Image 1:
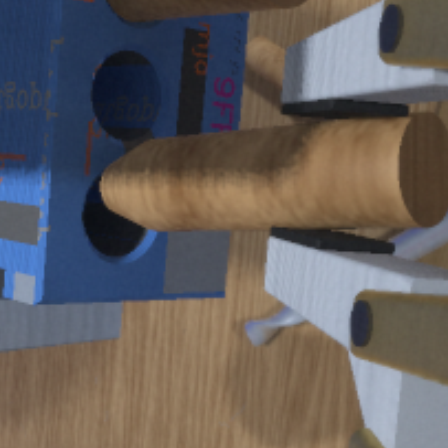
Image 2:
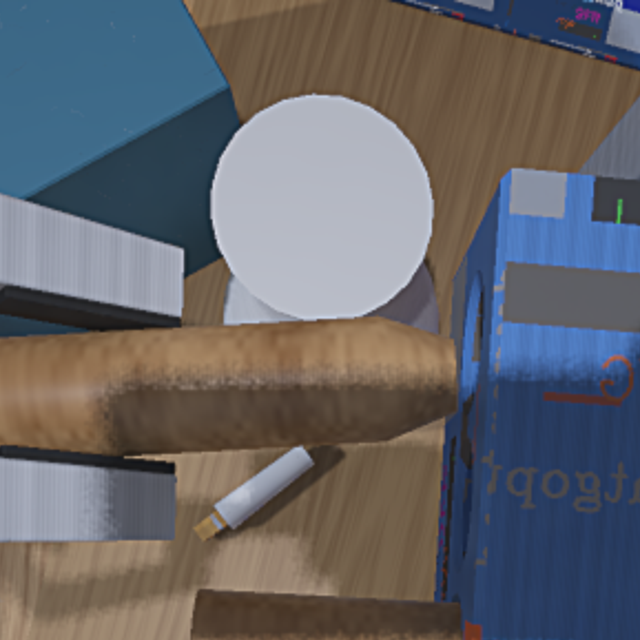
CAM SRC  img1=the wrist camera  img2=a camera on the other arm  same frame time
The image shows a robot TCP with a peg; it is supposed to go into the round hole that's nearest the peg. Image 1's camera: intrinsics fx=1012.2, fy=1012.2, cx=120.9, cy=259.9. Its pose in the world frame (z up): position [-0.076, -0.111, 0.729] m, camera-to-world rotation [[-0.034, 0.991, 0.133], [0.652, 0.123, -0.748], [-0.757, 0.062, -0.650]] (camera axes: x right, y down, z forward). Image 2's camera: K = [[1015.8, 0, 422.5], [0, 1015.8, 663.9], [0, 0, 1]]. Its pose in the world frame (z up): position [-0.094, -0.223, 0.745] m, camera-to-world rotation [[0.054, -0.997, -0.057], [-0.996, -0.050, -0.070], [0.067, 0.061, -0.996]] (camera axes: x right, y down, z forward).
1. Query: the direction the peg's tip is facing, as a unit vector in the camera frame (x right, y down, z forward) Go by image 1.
[-0.71, -0.01, 0.71]
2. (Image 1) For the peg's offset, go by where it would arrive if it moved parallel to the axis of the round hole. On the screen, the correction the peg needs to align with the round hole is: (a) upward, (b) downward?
(b) downward
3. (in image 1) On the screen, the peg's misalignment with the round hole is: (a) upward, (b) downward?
(a) upward
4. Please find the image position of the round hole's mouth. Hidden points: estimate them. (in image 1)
(122, 213)
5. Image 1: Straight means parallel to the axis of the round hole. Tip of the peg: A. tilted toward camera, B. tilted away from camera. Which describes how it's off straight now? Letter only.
A
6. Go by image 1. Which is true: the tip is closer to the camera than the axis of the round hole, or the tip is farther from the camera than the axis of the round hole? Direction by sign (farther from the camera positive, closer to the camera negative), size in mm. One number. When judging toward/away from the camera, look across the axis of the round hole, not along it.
-3.2
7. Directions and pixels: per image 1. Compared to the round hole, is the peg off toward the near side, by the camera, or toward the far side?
Toward the near side, 3.2 mm.
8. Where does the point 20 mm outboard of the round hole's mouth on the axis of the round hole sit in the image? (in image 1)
(207, 225)
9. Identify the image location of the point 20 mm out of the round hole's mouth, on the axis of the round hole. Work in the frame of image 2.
(305, 330)
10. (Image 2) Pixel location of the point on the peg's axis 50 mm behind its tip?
(32, 399)
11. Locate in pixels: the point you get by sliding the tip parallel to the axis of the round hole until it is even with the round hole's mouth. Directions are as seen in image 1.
(110, 186)
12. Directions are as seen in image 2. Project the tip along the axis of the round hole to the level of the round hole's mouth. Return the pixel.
(473, 377)
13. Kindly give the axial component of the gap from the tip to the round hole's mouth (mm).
2.2 mm
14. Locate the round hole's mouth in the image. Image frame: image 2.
(472, 344)
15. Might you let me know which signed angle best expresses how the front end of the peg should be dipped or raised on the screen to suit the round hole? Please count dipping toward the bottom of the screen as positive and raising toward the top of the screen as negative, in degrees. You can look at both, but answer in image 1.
-6.9°
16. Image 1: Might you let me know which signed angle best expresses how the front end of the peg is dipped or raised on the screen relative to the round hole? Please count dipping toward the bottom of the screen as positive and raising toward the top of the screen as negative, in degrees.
+6.9°
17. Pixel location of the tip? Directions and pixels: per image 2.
(455, 375)
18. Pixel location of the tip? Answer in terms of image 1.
(119, 187)
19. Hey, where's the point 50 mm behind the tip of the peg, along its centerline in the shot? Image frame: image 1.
(400, 171)
